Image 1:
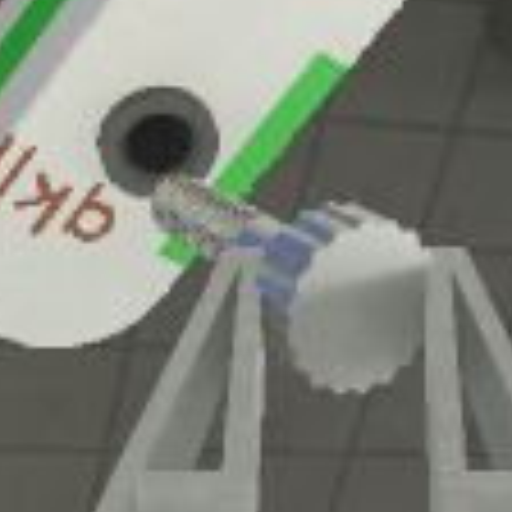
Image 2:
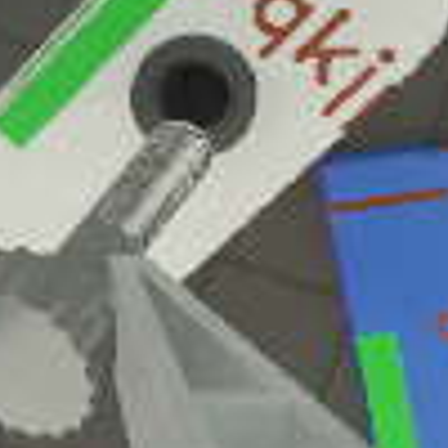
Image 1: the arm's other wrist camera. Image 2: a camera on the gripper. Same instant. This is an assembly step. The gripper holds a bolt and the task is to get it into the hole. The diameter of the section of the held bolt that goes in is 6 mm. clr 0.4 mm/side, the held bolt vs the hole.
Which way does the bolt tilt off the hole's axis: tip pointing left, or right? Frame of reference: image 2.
right
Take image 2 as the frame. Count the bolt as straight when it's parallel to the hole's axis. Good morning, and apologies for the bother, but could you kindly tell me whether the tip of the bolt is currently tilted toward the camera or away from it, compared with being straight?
Toward
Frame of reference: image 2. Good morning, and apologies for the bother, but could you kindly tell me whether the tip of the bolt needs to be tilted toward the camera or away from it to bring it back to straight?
Away
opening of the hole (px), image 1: [160, 149]
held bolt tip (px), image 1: [177, 203]
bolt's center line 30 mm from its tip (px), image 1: [354, 303]
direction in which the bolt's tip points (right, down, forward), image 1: [-0.54, -0.32, 0.78]
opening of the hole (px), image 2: [192, 100]
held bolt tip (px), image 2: [184, 147]
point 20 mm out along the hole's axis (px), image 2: [164, 181]
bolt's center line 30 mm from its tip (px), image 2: [19, 352]
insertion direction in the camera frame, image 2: [0.27, -0.42, 0.87]
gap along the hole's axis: 10 mm
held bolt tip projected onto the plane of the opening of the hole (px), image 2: [197, 106]
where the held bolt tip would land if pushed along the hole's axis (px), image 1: [154, 144]
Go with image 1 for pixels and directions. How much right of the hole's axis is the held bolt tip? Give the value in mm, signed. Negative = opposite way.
0
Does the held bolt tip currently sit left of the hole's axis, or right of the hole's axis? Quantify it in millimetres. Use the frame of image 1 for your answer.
0 mm
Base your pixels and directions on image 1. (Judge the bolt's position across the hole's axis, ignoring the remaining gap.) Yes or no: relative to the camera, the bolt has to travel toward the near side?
No
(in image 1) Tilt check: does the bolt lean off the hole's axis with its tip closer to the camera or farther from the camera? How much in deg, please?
farther, 9.8 degrees
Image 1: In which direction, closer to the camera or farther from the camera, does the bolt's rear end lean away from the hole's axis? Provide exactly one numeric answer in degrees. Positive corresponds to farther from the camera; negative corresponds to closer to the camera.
-9.8
